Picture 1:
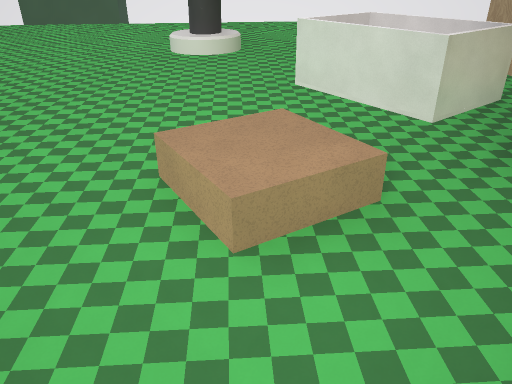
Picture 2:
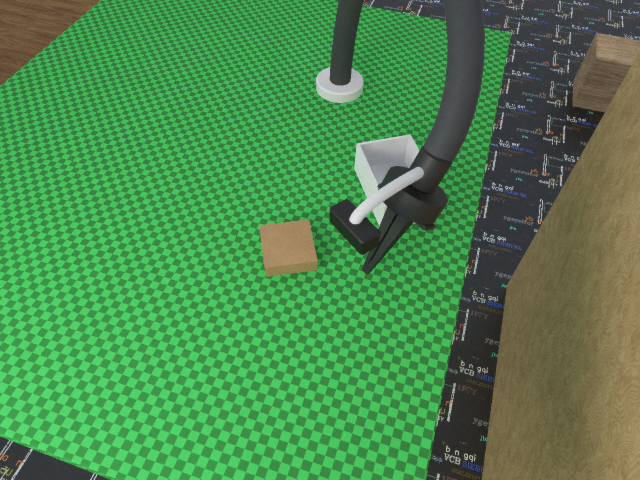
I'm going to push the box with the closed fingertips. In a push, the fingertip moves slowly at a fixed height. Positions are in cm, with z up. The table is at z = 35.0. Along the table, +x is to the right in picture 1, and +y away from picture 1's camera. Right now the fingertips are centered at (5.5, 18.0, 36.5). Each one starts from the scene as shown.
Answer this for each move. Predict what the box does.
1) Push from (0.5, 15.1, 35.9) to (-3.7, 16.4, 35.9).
It slides along with almost no turn.
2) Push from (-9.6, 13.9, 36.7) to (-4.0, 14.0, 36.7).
It slides, and turns counterclockwise by about 40° (seen from above).
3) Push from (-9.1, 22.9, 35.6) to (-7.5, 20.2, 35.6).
It slides along with almost no turn.
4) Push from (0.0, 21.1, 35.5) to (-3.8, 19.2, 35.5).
It slides along with almost no turn.
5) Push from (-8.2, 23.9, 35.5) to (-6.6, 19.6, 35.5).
It slides along with almost no turn.
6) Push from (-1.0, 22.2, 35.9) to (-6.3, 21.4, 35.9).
It slides, and turns counterclockwise by about 25° (seen from above).
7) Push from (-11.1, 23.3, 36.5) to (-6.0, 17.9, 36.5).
It slides along with almost no turn.
